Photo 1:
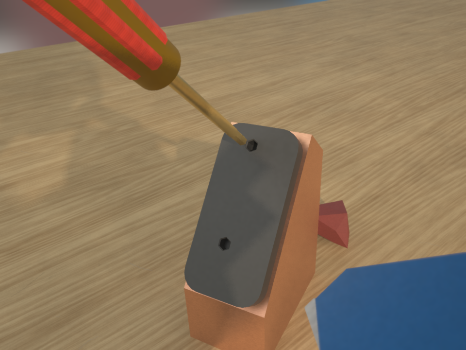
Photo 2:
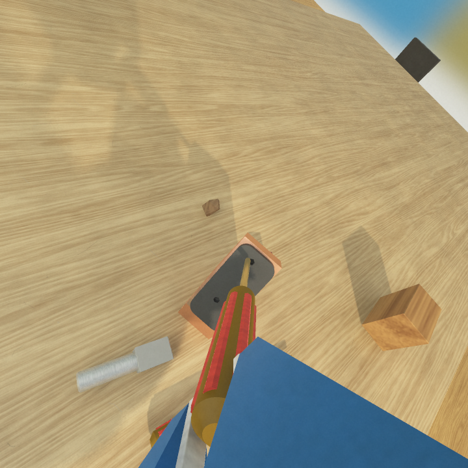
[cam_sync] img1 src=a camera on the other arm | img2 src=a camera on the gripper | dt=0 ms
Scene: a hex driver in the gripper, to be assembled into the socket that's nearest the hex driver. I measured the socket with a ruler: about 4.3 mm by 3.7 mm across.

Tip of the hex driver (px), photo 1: (242, 141)
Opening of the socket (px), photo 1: (251, 145)
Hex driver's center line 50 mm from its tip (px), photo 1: (176, 82)
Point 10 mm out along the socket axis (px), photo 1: (241, 136)
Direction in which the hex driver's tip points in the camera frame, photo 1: [0.34, 0.21, 0.92]
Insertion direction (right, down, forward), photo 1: [0.39, 0.22, 0.89]
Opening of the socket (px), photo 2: (251, 262)
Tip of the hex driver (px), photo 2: (247, 260)
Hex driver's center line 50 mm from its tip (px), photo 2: (242, 290)
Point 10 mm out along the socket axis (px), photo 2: (249, 266)
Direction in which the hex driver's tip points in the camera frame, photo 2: [0.10, -0.18, 0.98]
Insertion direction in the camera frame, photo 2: [0.14, -0.14, 0.98]
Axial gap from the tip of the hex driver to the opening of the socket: 3 mm
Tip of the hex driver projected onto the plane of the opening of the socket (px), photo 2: (248, 259)
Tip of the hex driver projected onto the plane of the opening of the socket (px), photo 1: (245, 143)

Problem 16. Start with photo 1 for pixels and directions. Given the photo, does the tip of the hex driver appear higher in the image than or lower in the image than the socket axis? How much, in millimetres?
Higher, 1 mm

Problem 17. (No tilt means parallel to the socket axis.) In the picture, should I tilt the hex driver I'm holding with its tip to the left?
No

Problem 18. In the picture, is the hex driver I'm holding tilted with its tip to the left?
Yes

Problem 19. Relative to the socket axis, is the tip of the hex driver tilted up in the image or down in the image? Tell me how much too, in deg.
Up, 1°
